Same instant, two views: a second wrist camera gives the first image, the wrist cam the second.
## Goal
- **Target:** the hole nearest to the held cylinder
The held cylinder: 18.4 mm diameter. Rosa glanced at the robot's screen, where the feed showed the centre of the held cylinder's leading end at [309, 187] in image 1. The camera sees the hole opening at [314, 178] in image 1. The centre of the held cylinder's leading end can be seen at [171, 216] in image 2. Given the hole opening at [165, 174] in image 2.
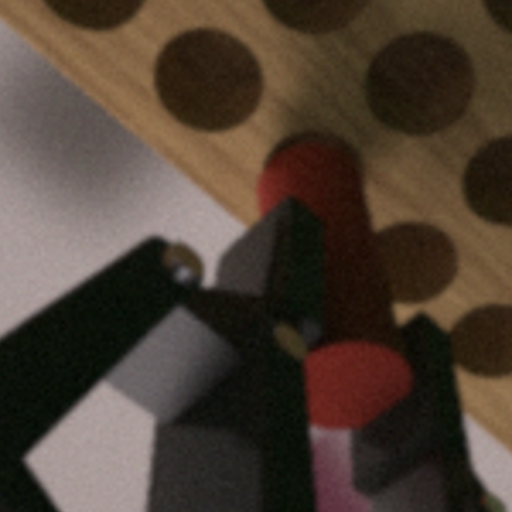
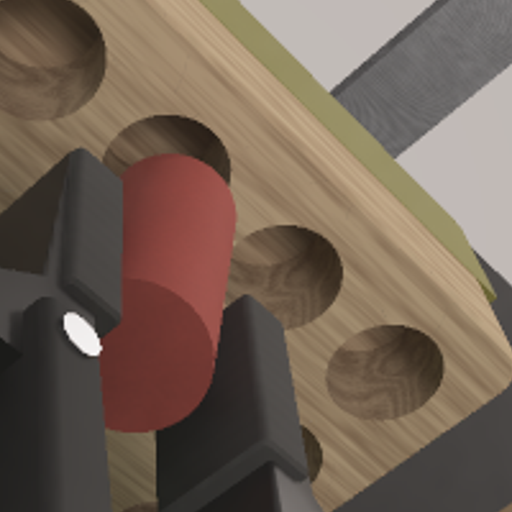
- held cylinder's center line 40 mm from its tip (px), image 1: [340, 357]
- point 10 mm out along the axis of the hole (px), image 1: [311, 205]
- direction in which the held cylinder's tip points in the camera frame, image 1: [-0.12, -0.68, 0.72]
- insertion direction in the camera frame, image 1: [0.03, -0.55, 0.83]
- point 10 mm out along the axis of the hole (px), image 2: [169, 207]
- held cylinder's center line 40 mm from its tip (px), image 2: [135, 334]
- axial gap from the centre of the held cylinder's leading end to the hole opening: 8.2 mm
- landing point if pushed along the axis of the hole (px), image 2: [168, 189]
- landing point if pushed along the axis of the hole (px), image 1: [311, 166]
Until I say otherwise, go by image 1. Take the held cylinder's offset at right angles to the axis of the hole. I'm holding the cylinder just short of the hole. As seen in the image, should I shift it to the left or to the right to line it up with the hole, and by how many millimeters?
To the right, 0.7 mm
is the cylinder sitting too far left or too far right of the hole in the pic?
too far left
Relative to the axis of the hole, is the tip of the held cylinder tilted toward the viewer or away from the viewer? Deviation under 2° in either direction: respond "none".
toward
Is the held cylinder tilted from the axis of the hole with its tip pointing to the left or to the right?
left
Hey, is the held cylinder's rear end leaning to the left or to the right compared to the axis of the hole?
right
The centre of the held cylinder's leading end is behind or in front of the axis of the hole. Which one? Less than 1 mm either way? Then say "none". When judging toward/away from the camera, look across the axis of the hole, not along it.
in front
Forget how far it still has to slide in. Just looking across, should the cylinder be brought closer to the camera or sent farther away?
farther away
